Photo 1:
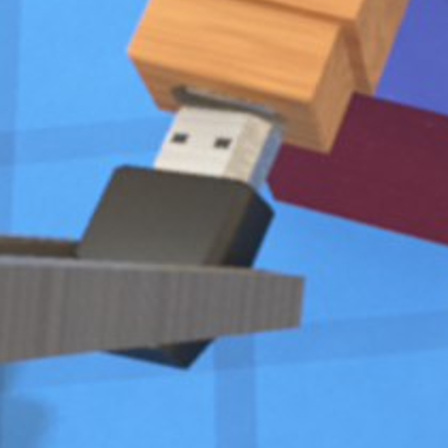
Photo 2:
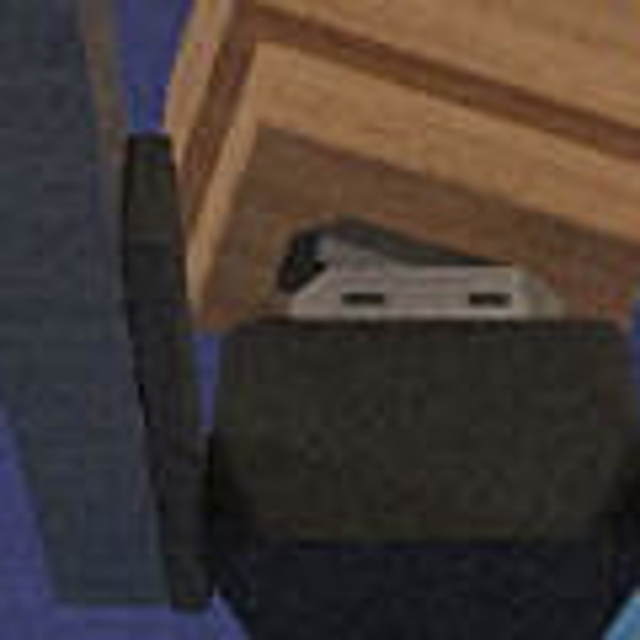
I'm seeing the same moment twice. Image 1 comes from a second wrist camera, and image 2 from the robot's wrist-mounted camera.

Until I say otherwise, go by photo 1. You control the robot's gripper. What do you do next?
Roll the held component 20 deg clockwise, as seen from its rear end. Then slide it straight in.
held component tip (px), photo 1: [225, 119]
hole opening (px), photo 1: [229, 106]
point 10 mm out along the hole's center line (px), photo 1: [197, 181]
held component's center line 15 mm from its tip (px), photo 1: [174, 233]
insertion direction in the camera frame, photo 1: [0.30, -0.90, 0.33]
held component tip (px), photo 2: [426, 304]
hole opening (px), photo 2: [421, 287]
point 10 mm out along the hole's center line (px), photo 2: [425, 375]
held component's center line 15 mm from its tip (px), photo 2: [426, 440]
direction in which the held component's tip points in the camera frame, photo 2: [0.00, -0.53, 0.85]
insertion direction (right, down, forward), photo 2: [-0.02, -0.54, 0.84]
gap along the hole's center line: 1.8 mm
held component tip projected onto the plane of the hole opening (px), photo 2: [425, 289]
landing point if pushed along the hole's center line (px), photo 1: [231, 106]

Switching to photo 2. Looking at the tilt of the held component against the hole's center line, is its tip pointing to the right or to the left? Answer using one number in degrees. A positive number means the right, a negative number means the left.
1
